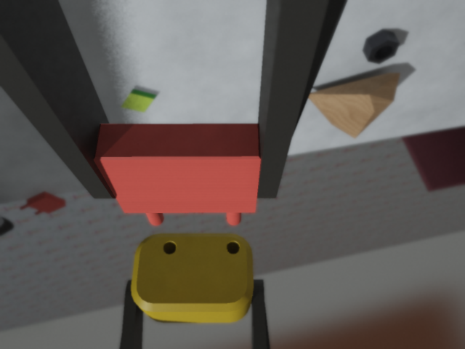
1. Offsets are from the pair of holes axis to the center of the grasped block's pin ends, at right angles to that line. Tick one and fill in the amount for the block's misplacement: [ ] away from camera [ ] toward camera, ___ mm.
Toward camera, 1 mm
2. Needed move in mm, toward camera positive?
-1 mm
